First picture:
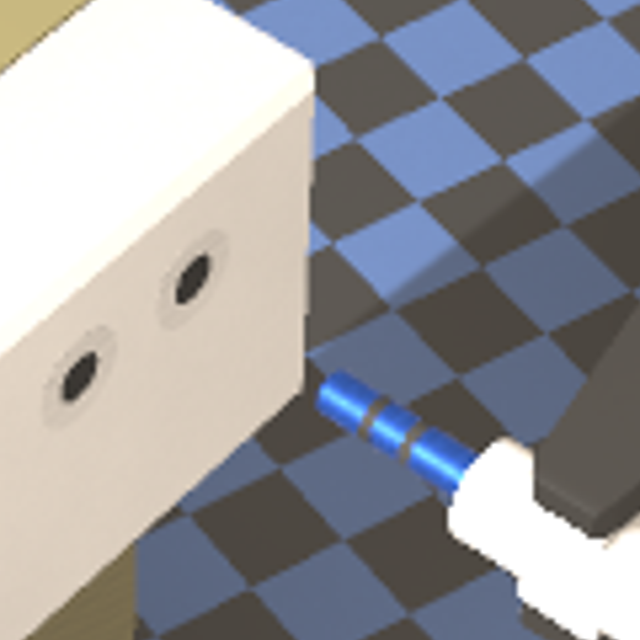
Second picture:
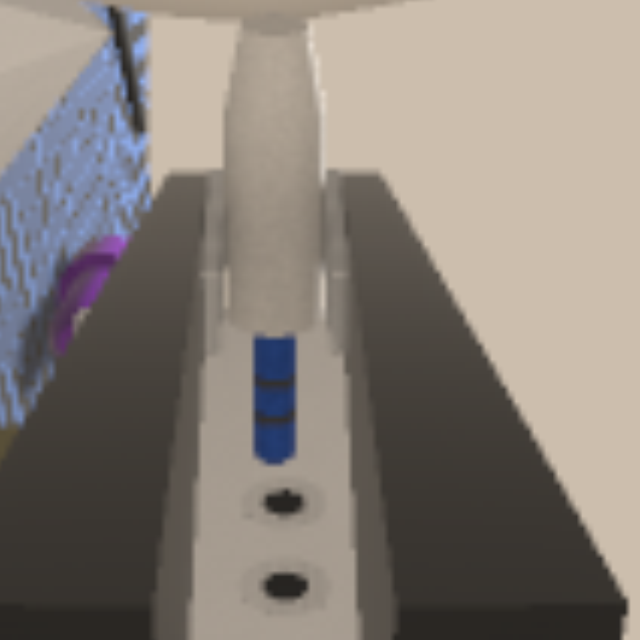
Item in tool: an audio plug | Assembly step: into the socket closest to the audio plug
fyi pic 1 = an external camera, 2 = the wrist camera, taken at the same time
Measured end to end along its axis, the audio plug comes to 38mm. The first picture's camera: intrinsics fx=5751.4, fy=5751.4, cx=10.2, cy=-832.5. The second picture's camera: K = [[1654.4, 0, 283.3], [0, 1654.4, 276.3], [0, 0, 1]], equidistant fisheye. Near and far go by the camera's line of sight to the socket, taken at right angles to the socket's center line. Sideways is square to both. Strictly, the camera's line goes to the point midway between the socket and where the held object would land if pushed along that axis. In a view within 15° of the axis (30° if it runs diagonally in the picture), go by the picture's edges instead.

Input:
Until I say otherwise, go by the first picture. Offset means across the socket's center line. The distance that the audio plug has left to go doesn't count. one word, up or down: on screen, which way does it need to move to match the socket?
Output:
up
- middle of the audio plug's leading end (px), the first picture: (327, 387)
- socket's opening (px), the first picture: (192, 279)
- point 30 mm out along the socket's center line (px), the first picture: (523, 488)
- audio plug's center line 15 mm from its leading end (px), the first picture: (495, 494)
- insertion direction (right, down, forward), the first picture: [-0.75, -0.38, 0.54]
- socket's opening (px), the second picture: (285, 586)
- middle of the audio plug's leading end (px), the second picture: (274, 456)
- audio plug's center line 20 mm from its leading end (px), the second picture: (274, 246)
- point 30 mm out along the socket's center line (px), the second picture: (286, 290)
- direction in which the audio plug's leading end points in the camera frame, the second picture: [0.00, 0.88, 0.48]
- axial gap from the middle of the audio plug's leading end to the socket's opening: 13.3 mm
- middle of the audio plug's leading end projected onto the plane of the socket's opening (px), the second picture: (274, 579)
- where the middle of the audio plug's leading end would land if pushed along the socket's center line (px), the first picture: (183, 296)
